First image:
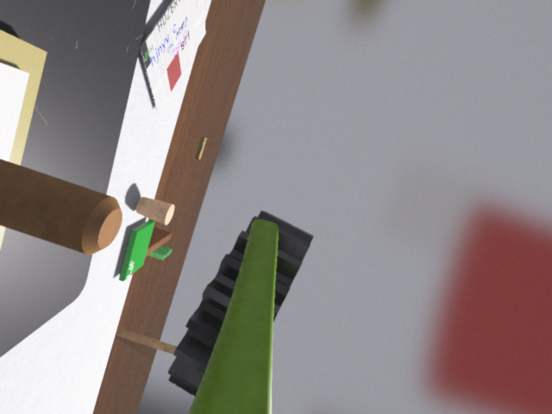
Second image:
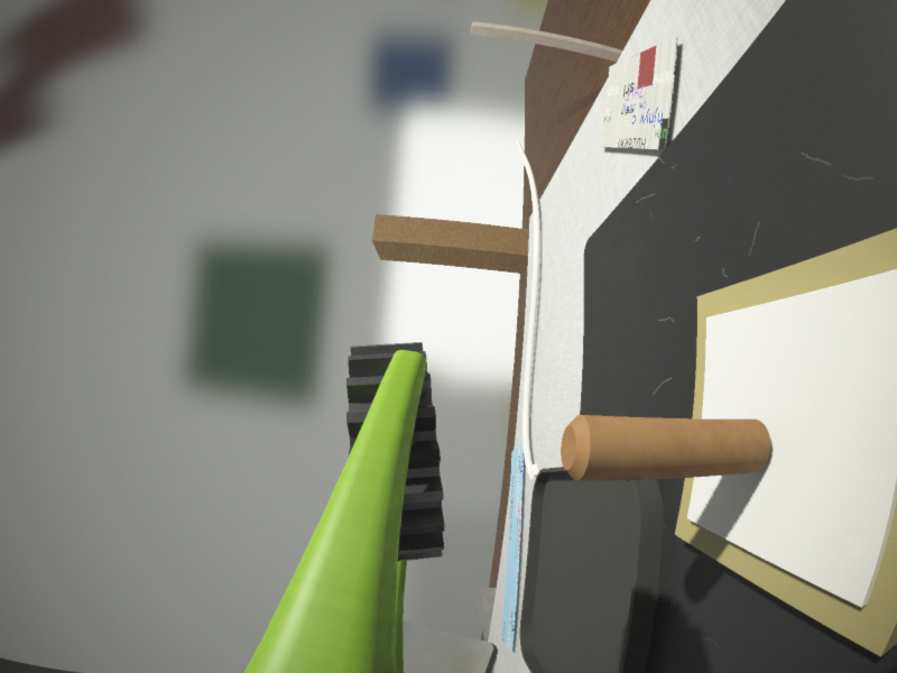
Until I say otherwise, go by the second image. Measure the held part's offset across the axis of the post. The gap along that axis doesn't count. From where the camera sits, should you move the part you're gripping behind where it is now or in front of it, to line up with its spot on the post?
Behind
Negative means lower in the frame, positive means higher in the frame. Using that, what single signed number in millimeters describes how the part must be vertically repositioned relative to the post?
+2.0 mm
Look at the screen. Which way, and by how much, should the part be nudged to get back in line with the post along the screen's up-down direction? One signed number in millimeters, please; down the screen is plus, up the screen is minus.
-2.0 mm
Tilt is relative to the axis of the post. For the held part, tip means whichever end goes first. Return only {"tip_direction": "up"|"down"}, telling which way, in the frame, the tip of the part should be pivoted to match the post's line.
{"tip_direction": "down"}
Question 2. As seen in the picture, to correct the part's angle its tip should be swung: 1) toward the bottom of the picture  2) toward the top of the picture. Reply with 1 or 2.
1
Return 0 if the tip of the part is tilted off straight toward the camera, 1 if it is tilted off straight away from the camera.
1
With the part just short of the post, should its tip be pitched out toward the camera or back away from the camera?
Out toward the camera
